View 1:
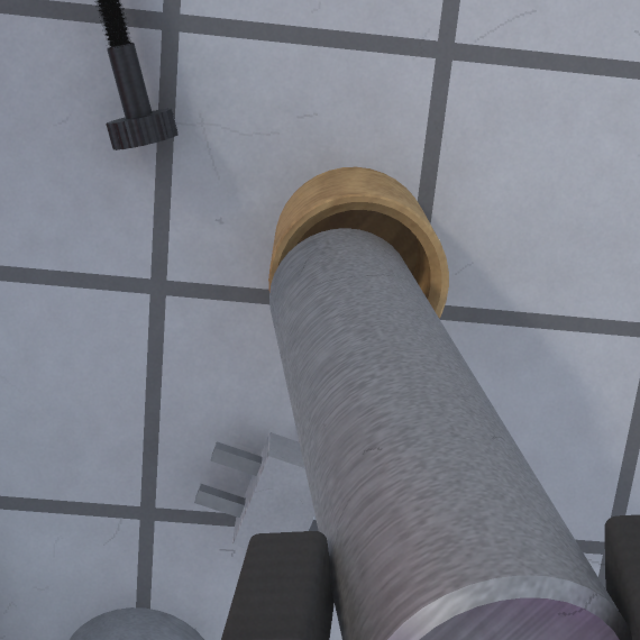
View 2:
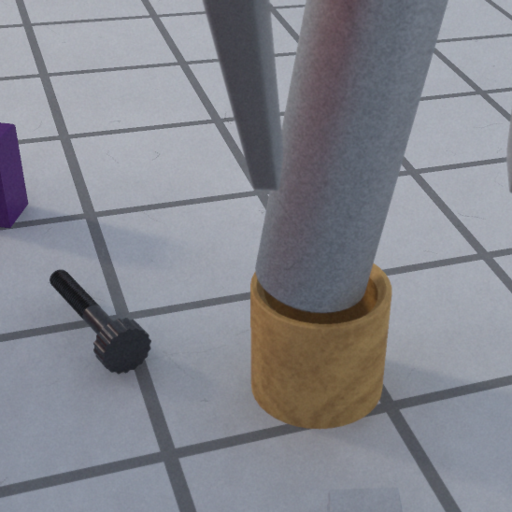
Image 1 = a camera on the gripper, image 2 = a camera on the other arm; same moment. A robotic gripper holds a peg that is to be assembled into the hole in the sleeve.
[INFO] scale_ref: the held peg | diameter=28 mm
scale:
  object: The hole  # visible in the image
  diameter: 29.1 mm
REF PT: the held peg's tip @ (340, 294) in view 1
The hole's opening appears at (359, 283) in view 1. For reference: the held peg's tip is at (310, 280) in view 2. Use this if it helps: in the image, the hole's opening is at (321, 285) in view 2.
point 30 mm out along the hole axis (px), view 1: (367, 332)
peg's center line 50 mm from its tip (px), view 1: (391, 422)
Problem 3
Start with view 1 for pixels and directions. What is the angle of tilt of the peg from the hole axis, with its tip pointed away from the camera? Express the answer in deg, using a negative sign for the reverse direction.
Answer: -7
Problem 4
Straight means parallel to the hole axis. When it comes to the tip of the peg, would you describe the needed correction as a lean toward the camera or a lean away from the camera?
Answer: Away
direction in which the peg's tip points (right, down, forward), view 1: [-0.15, -0.39, 0.91]
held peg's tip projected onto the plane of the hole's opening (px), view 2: (309, 290)
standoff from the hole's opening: 3.1 mm
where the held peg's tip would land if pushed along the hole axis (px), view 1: (339, 289)
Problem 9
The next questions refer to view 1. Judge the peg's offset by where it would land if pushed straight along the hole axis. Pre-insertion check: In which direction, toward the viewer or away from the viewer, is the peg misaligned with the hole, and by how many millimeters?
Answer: Away from the viewer, 0.6 mm
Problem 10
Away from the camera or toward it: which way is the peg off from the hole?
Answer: away
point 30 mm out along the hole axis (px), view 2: (326, 180)
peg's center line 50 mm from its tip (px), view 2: (352, 100)
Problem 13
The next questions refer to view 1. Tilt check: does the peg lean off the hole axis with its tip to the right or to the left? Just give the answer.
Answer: left
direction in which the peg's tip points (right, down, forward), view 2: [-0.22, 0.75, 0.62]
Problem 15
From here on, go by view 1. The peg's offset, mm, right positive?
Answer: -4.0 mm
